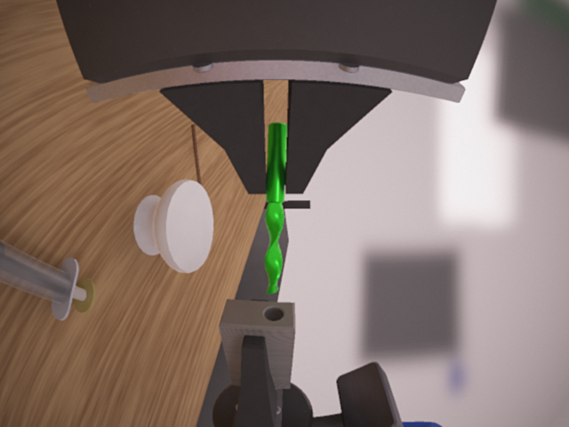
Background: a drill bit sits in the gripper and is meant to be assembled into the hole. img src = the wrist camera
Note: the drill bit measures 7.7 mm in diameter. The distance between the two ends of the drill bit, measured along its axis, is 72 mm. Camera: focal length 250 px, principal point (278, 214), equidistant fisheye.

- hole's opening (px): (273, 313)
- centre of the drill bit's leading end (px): (272, 291)
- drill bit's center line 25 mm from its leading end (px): (274, 236)
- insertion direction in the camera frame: [-0.01, 0.92, 0.38]
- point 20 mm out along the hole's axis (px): (274, 276)
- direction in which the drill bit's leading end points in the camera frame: [-0.03, 0.99, 0.14]
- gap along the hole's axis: 5 mm
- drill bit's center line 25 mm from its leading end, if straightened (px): (272, 242)
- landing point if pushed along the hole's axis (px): (272, 299)
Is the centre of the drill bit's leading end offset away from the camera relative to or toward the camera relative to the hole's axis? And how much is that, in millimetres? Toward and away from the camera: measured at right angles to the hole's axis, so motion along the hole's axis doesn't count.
away, 9 mm
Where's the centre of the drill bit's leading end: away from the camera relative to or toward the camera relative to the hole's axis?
away
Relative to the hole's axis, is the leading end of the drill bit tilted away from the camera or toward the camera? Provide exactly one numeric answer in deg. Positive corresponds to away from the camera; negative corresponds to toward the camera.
-14
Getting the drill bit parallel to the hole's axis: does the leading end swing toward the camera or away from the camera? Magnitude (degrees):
away, 14°
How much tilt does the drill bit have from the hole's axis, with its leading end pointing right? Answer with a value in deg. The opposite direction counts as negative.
-1
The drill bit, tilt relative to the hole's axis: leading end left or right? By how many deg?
left, 1°
